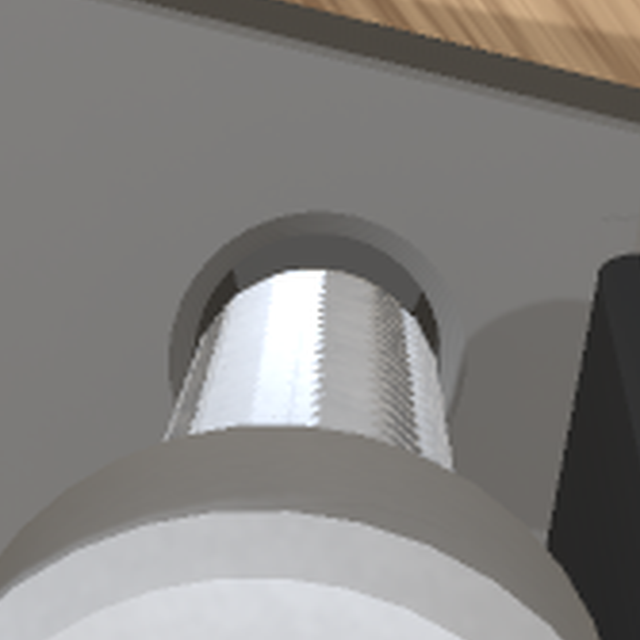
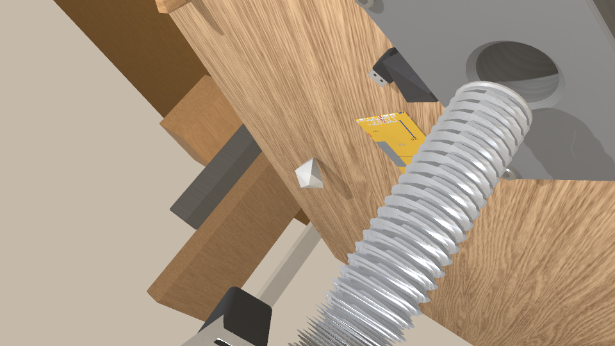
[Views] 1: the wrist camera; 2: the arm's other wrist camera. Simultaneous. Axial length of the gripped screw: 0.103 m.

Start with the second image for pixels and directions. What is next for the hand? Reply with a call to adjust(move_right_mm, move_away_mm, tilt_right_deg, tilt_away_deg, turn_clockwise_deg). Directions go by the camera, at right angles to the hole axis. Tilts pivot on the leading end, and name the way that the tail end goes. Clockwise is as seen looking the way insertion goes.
adjust(0.1, -0.2, 0, 0, 0)
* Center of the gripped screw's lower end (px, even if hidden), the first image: (312, 388)
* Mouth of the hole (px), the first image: (316, 362)
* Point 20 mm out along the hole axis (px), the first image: (309, 411)
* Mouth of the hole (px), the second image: (511, 79)
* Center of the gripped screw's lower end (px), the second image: (493, 107)
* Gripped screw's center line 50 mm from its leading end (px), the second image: (390, 272)
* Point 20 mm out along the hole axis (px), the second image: (475, 135)
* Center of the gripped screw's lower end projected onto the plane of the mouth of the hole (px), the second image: (510, 79)
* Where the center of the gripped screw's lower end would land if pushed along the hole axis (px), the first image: (315, 365)
